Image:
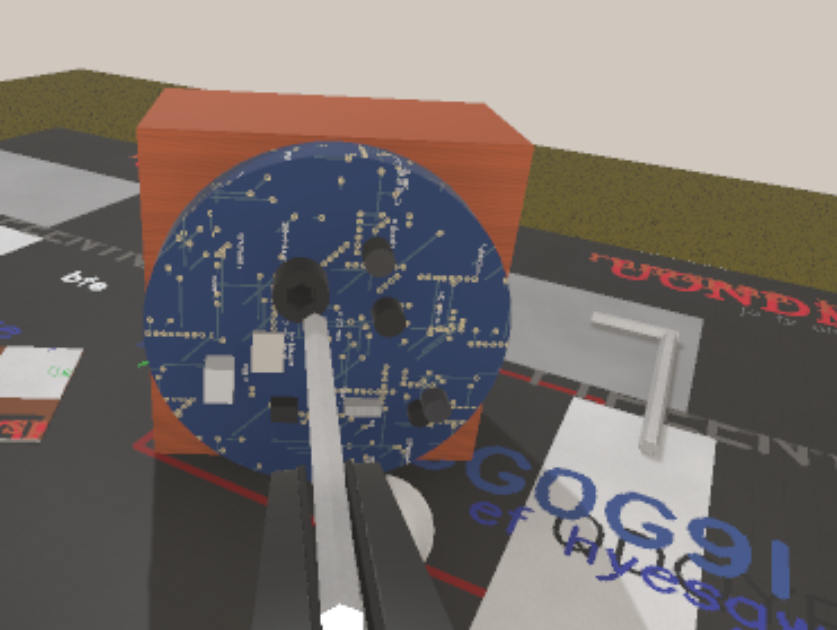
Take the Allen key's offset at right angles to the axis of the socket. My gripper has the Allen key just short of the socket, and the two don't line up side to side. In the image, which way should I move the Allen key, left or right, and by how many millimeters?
Left, 2.8 mm
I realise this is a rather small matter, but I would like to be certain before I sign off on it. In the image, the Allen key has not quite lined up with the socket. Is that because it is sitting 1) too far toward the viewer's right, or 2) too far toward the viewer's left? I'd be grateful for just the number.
1
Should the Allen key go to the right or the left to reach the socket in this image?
The left
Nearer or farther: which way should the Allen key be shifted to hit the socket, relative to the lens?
Nearer
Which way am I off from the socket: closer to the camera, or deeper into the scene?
Deeper into the scene.
